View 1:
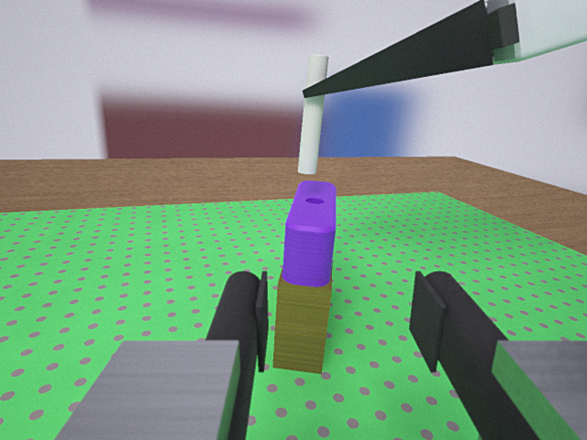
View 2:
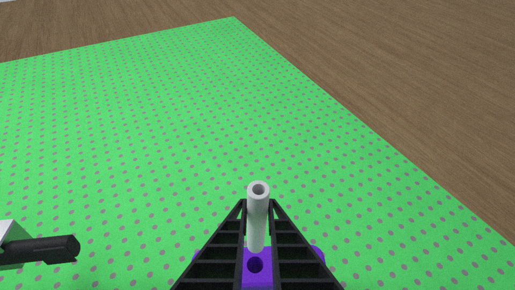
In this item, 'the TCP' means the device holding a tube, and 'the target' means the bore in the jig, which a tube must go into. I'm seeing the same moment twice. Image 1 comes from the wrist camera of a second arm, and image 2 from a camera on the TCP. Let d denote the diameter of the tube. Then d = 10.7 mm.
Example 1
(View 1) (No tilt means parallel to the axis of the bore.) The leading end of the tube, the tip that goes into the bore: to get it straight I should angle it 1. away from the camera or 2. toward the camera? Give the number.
1
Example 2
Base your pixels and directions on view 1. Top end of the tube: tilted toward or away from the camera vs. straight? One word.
away
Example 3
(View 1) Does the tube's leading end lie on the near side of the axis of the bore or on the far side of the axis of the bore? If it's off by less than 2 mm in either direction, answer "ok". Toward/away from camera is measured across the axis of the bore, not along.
ok
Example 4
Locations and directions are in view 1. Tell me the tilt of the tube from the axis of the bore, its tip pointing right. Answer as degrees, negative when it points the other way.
-1
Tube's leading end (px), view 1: (307, 172)
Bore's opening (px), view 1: (314, 200)
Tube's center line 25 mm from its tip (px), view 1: (311, 128)
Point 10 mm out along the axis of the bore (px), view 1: (316, 184)
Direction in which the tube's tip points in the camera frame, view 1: [-0.09, 0.94, 0.33]
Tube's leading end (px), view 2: (255, 244)
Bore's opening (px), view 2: (255, 264)
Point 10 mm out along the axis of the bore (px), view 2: (254, 258)
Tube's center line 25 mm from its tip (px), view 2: (256, 226)
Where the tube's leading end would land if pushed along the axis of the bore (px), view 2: (255, 255)
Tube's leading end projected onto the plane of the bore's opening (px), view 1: (304, 199)
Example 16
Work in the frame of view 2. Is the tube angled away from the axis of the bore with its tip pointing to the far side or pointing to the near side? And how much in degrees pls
1° to the far side
